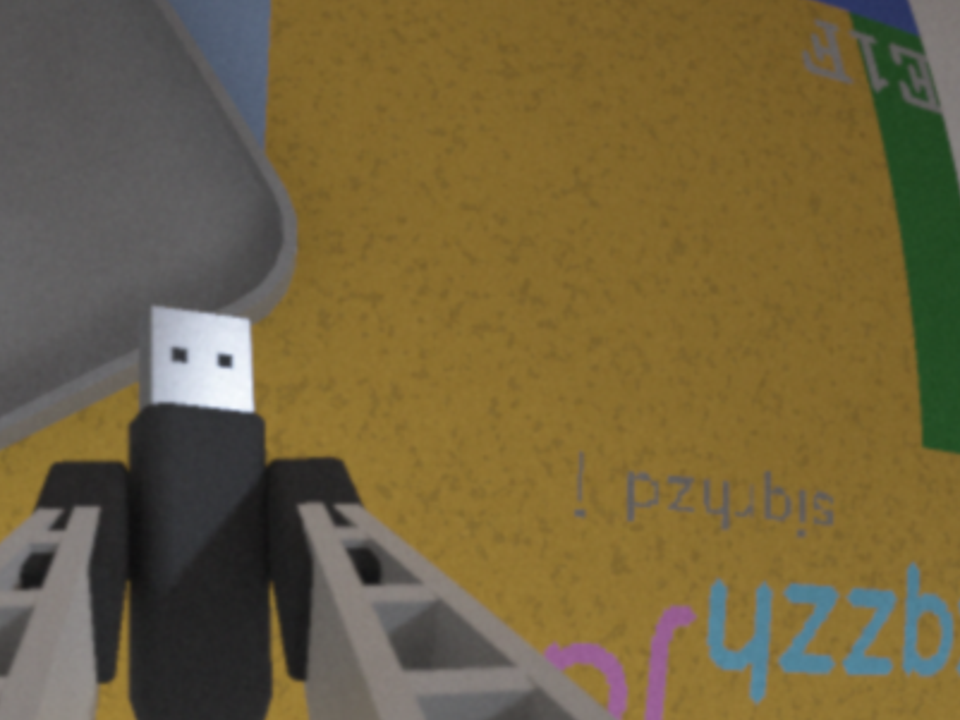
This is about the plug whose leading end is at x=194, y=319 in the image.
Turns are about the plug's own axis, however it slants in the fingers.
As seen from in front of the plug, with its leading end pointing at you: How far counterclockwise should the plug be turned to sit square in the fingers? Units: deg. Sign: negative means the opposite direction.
-20
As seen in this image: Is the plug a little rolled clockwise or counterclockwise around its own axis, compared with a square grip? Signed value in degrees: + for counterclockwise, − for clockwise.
-20
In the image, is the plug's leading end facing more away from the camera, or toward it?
Away
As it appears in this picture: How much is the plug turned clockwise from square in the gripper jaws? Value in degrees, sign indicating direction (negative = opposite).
20
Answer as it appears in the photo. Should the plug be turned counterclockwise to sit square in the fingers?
Yes
